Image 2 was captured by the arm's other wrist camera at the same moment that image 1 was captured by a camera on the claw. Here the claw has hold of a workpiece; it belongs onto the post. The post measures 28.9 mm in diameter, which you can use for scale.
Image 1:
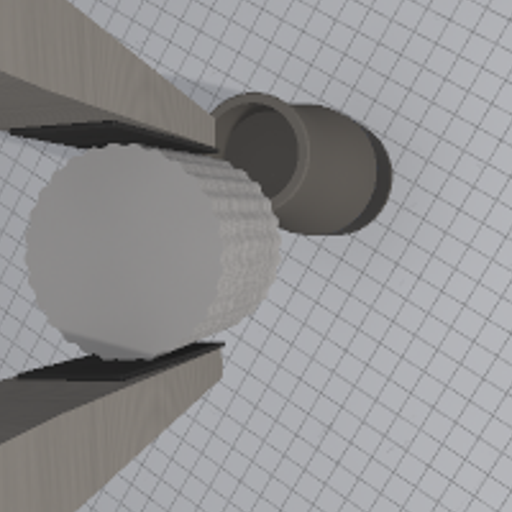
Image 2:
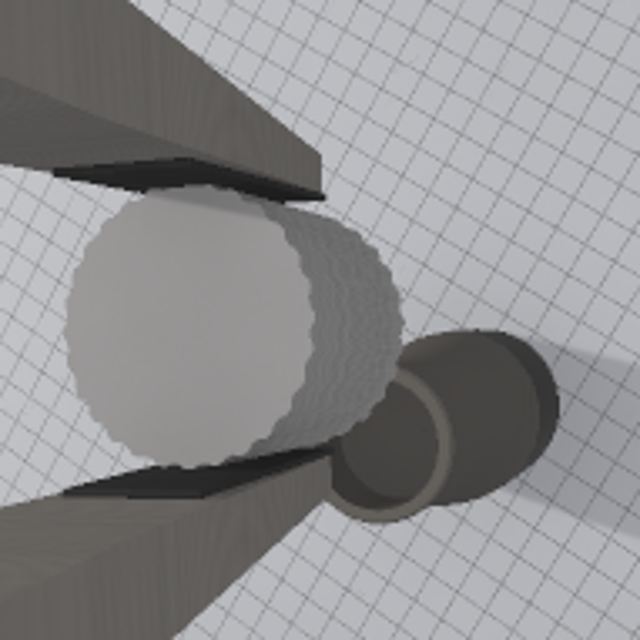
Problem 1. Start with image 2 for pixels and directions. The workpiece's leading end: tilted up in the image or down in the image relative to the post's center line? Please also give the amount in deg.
down, 2°
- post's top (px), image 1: (250, 153)
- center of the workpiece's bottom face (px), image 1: (196, 245)
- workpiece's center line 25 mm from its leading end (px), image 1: (134, 251)
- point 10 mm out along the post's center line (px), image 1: (233, 148)
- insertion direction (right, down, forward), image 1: [0.26, 0.00, 0.96]
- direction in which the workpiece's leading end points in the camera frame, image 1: [0.24, -0.03, 0.97]
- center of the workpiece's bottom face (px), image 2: (295, 328)
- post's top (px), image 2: (375, 444)
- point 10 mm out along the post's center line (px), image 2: (354, 451)
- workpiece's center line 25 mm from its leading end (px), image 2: (204, 325)
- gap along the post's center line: 31 mm
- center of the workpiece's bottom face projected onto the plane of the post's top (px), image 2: (370, 325)
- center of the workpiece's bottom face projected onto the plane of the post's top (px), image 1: (253, 243)
